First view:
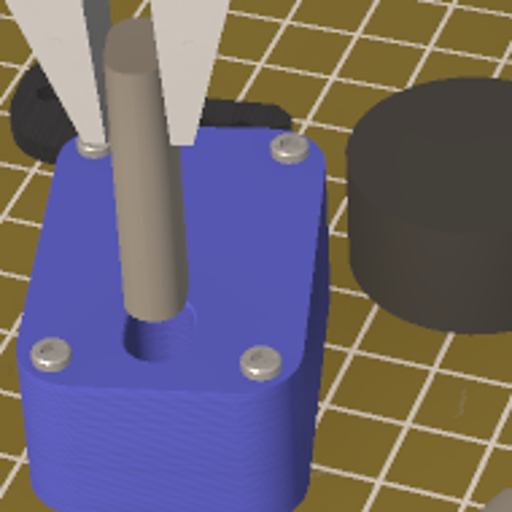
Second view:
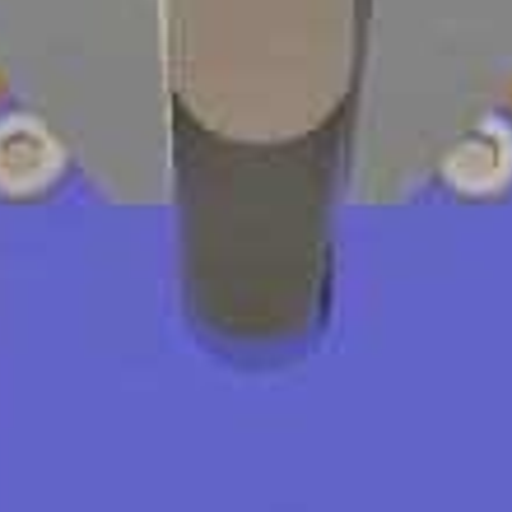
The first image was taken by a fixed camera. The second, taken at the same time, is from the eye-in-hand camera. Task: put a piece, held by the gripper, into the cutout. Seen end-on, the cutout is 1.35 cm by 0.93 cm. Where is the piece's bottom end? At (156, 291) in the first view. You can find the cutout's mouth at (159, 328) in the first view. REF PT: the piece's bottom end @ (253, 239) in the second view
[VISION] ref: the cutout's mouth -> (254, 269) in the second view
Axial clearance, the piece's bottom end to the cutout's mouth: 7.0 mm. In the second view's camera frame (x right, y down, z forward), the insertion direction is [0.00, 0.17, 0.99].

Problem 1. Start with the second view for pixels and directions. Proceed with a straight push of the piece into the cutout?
Yes. It's lined up and straight, so guide it straight in.
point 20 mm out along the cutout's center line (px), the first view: (150, 218)
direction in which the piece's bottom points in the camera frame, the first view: [0.12, 0.80, 0.59]
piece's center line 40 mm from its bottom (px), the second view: (260, 28)
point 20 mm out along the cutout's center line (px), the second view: (256, 186)
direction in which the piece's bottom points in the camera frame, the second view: [0.00, 0.17, 0.99]
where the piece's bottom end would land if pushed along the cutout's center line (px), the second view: (252, 266)
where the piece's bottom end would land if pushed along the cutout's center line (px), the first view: (159, 329)
